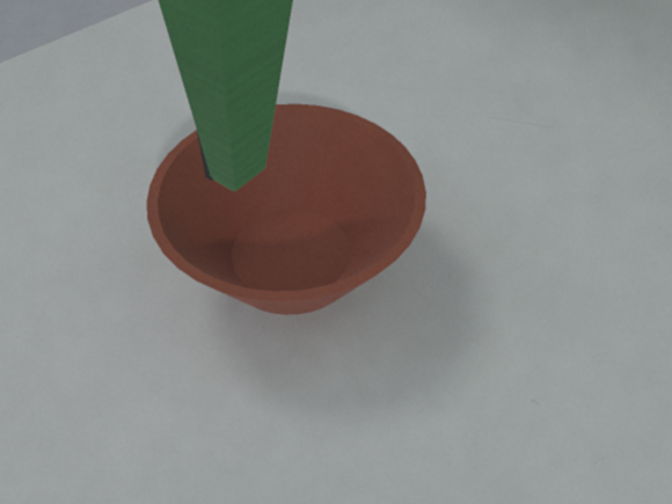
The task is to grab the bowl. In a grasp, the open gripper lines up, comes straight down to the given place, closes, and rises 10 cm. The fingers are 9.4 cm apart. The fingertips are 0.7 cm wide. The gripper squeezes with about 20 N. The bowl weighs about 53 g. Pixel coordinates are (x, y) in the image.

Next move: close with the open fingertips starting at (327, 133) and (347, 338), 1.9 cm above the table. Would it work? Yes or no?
Yes
